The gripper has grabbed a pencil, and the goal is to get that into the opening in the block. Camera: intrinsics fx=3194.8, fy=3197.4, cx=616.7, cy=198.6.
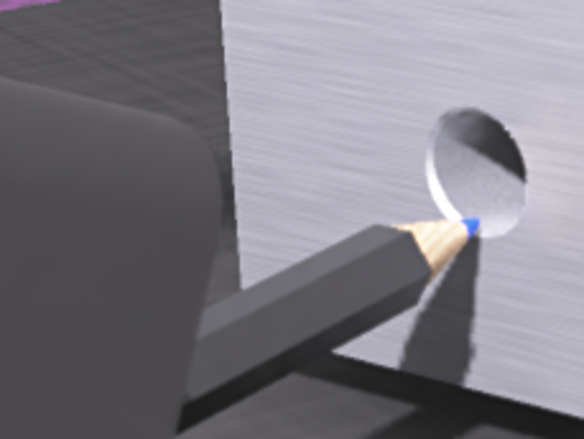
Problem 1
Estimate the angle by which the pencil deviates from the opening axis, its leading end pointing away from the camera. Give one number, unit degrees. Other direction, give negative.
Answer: 5
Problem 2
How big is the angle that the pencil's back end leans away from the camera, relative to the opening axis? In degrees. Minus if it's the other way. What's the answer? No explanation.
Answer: -5
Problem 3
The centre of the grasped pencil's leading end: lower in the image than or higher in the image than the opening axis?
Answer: lower
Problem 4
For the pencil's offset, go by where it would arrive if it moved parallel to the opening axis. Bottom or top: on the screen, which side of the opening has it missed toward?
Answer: bottom
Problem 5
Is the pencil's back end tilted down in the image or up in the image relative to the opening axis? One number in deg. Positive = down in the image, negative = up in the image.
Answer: 4
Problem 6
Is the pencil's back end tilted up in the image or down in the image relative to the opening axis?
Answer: down
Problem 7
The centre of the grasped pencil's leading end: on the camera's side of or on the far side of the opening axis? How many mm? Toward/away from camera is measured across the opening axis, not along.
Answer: far side, 2 mm
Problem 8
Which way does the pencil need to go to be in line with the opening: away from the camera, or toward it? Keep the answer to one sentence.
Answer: It needs to go toward the camera.
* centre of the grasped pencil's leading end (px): [476, 222]
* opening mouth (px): [476, 172]
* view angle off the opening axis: 44 deg
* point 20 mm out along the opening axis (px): [346, 221]
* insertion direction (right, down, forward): [0.62, -0.25, 0.74]
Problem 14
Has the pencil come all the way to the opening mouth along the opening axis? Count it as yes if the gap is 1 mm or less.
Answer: yes
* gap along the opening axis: 1 mm
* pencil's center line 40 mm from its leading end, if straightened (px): [206, 329]
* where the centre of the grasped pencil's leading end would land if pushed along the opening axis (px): [480, 221]
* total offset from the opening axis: 5 mm
